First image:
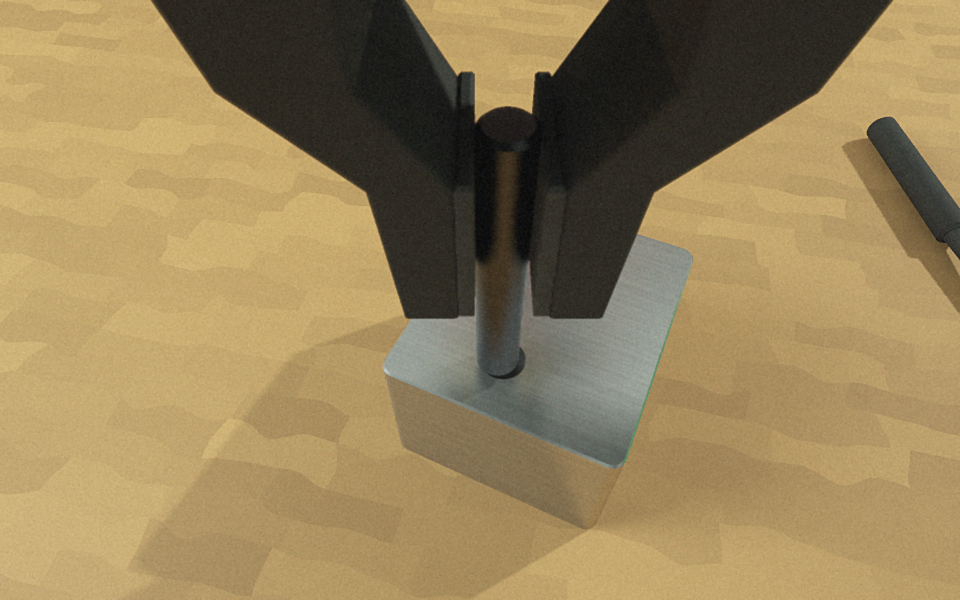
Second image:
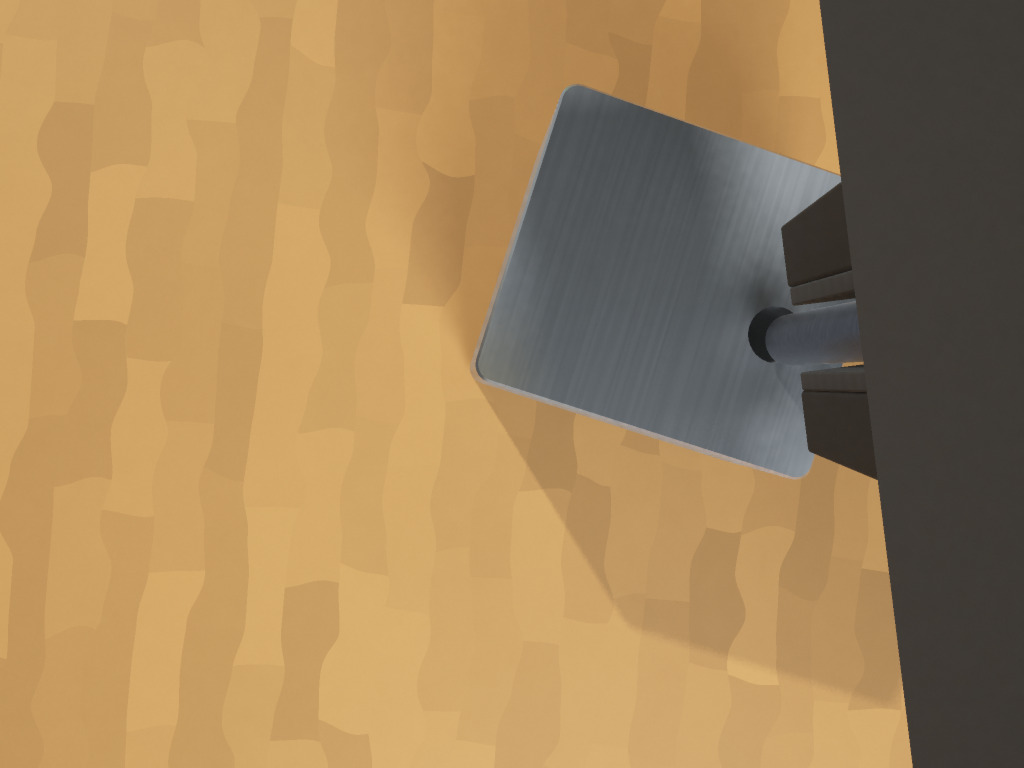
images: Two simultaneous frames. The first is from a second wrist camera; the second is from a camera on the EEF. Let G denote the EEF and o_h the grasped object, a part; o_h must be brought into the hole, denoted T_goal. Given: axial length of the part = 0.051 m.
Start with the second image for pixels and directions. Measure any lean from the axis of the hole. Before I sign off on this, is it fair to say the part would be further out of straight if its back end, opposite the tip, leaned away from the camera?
Yes

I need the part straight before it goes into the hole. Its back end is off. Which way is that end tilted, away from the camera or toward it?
Away from the camera.

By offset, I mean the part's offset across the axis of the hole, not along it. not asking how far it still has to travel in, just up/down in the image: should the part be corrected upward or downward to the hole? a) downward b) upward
b

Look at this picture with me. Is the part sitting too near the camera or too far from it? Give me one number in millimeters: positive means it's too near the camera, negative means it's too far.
-1 mm
